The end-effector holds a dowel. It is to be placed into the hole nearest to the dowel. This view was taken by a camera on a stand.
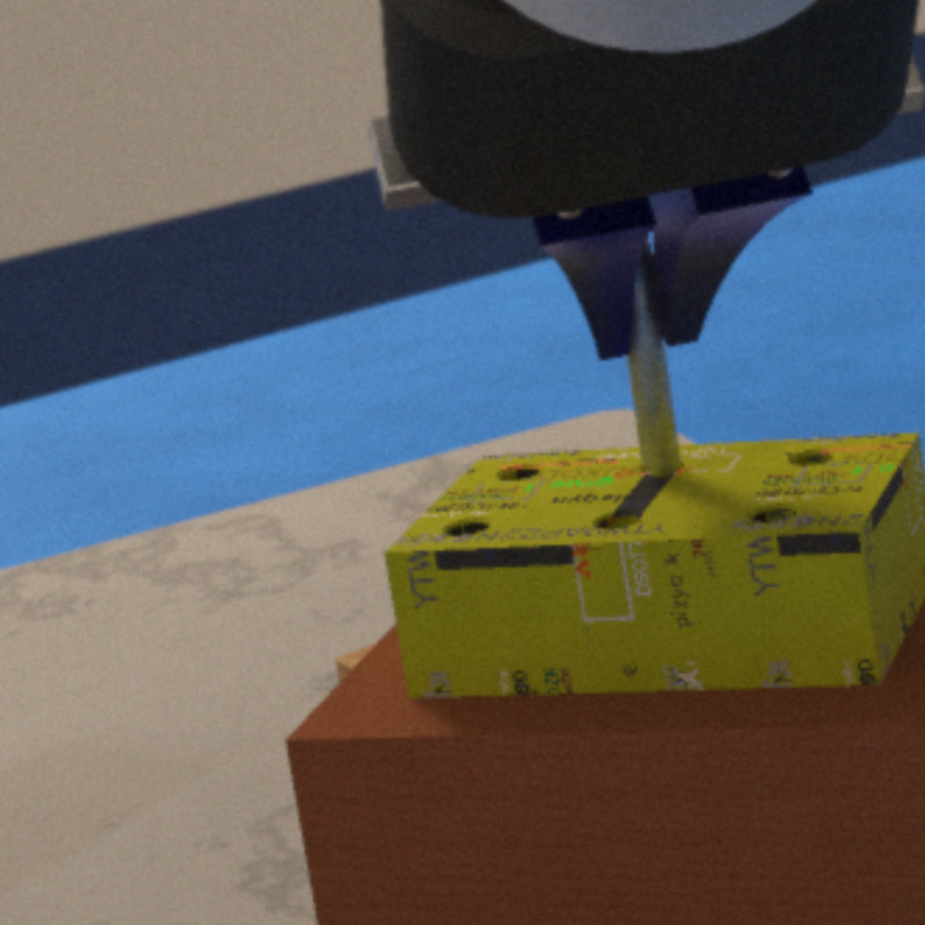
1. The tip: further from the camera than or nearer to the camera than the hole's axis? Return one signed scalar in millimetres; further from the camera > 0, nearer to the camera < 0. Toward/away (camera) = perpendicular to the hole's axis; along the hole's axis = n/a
-7
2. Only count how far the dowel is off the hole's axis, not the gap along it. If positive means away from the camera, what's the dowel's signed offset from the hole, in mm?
-7 mm
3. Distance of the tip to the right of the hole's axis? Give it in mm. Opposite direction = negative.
0
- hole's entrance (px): [663, 464]
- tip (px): [663, 476]
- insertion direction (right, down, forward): [0.14, 0.98, 0.15]
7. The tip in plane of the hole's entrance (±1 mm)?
yes
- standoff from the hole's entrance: 0 mm
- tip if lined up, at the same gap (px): [663, 463]
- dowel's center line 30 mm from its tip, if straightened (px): [638, 313]
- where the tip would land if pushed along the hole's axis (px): [663, 477]
